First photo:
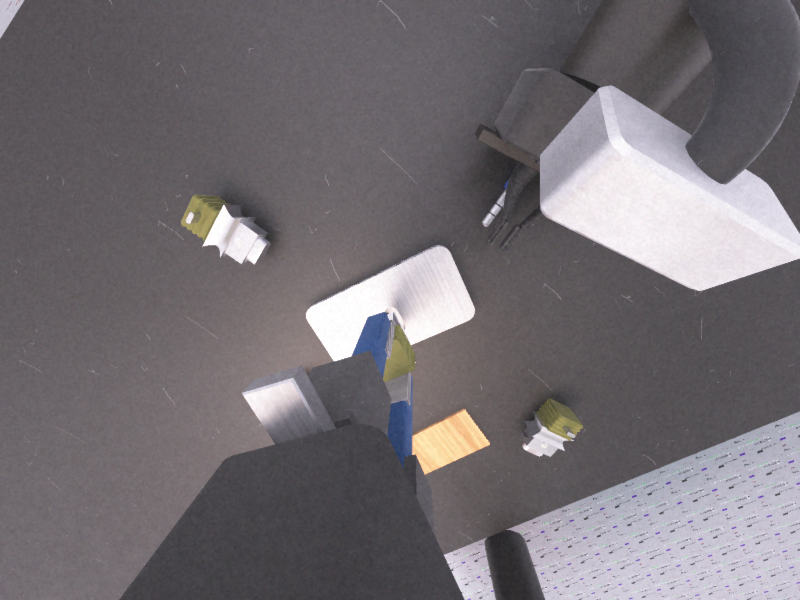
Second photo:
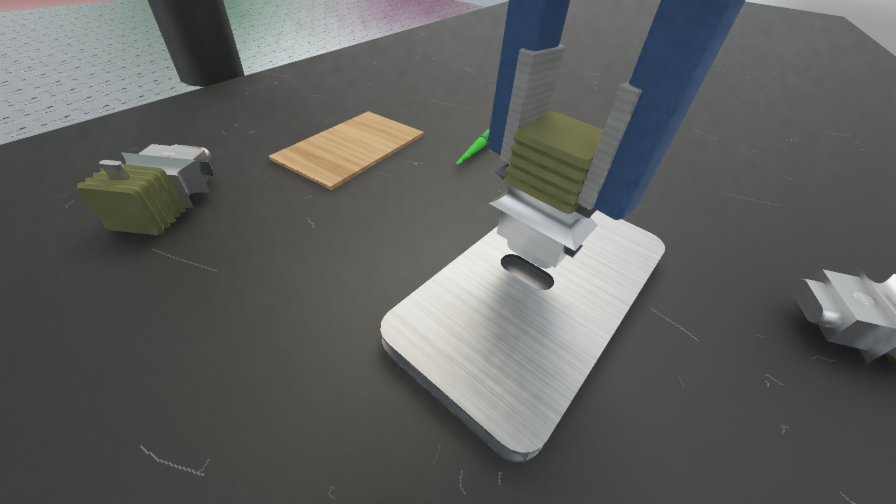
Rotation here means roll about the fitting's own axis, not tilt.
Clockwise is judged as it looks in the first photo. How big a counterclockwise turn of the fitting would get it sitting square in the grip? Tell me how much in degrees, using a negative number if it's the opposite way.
-7
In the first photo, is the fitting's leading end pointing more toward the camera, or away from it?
away
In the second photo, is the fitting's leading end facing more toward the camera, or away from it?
away
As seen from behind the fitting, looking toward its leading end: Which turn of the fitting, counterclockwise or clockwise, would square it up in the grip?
clockwise
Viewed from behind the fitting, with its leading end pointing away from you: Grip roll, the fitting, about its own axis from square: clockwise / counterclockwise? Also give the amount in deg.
7° counterclockwise
